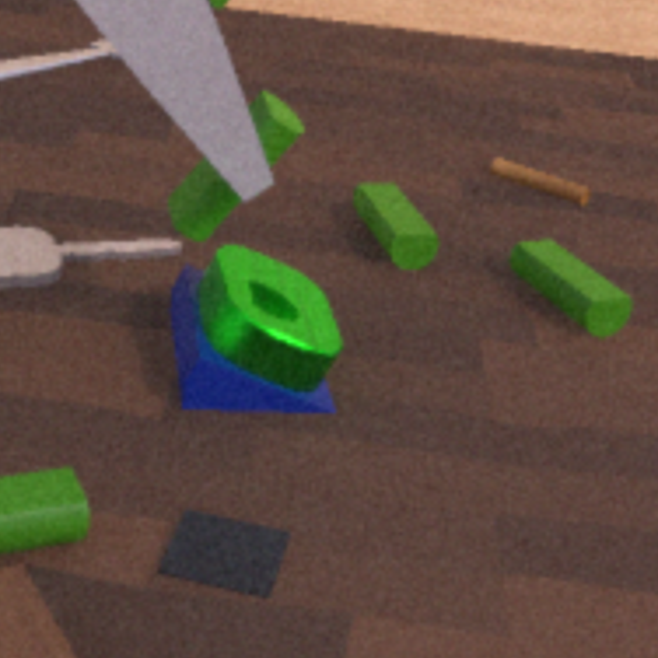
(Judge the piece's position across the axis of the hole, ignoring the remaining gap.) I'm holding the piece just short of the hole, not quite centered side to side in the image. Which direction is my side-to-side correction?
Rightward.

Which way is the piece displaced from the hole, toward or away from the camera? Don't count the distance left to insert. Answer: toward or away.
away

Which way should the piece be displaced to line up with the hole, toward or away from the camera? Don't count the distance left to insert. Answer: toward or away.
toward

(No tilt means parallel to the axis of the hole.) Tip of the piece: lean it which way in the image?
Right

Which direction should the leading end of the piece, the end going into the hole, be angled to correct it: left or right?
right

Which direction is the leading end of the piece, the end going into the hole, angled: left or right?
left
